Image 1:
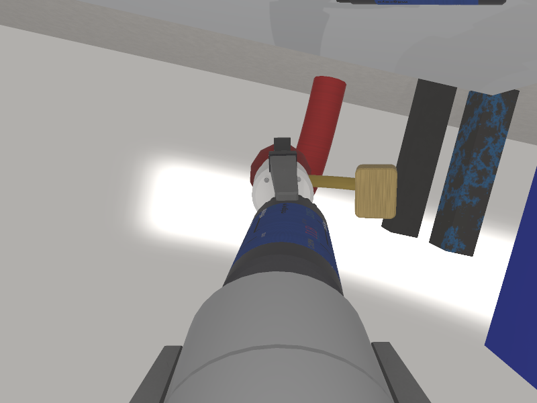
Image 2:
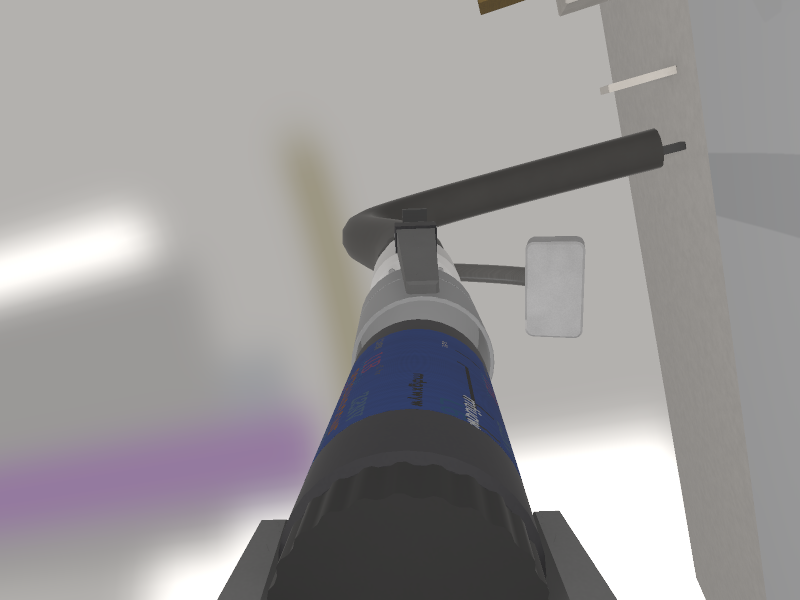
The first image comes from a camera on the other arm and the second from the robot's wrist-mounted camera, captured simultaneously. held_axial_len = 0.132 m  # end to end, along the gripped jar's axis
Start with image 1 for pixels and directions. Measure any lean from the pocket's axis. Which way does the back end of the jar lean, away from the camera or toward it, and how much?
Away from the camera, 3 degrees.
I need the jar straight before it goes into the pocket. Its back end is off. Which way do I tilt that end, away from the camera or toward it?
Toward the camera.
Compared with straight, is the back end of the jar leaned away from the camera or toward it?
Away from the camera
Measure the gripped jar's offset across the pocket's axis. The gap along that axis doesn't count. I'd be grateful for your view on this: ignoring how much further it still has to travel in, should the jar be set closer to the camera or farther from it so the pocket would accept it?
closer
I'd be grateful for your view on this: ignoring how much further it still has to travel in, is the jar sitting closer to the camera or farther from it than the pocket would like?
farther
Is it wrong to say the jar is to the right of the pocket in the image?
No
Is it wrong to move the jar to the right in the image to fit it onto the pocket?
Yes
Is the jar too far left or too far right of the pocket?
right
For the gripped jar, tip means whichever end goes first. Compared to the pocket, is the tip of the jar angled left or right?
Left.
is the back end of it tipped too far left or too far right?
right
